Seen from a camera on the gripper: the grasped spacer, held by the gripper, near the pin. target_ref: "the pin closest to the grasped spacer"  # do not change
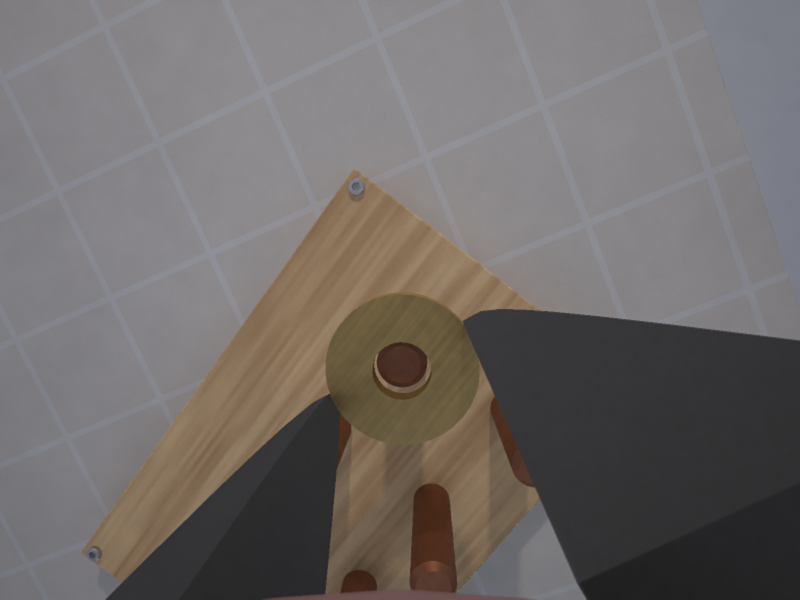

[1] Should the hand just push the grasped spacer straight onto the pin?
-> Yes. It's lined up and straight, so push it straight on.
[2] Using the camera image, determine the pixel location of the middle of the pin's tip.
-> (401, 364)
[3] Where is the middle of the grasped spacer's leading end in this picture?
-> (402, 365)
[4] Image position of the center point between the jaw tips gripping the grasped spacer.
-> (400, 364)
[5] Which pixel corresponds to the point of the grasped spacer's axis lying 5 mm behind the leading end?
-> (401, 370)
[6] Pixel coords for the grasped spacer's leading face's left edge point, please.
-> (330, 351)
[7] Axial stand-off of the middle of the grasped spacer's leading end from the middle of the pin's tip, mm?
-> 0.2 mm
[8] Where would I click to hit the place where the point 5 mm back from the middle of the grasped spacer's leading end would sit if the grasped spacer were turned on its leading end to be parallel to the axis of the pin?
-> (401, 370)
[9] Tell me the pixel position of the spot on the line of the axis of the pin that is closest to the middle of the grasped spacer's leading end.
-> (401, 364)
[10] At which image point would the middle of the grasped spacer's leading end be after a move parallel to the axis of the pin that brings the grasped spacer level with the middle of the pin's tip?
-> (402, 365)
